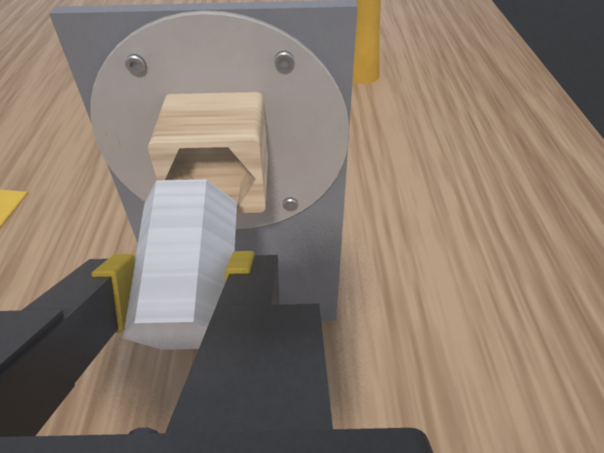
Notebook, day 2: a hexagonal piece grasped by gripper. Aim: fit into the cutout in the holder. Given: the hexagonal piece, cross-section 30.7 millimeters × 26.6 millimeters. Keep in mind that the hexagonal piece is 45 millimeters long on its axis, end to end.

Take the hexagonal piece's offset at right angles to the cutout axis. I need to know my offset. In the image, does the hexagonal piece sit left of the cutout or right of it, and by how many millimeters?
Left of it, 5 mm
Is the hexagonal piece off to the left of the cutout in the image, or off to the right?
It's off to the left.
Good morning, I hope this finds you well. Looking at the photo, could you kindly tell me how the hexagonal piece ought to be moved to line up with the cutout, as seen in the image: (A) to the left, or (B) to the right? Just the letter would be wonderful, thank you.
B
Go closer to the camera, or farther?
Closer.
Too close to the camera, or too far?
Too far.
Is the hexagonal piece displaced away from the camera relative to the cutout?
Yes
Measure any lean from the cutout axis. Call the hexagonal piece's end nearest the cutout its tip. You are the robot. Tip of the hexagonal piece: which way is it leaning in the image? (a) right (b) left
b
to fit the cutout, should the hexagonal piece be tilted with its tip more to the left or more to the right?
right
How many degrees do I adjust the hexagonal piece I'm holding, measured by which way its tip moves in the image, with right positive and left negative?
5°
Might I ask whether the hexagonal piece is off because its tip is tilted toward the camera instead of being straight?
Yes
